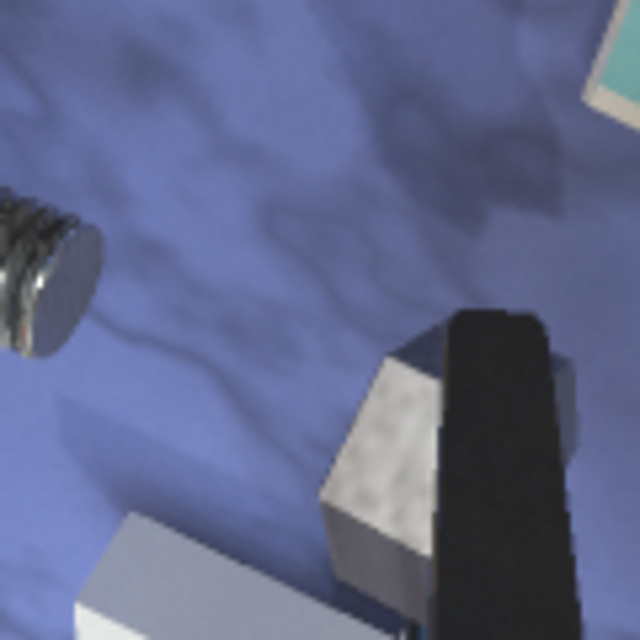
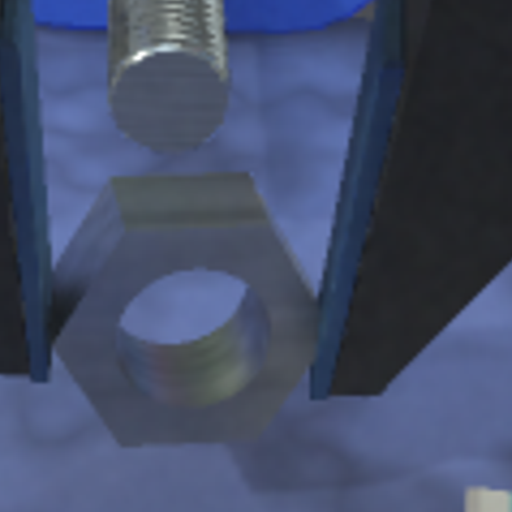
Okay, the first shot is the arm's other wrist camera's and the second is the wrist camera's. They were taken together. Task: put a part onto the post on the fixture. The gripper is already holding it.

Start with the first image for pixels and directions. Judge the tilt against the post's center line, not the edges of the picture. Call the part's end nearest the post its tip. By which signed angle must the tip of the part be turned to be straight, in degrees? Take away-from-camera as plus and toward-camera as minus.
-9.6°
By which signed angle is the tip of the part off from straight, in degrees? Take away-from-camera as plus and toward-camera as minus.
+9.6°
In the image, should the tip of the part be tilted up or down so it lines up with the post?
down
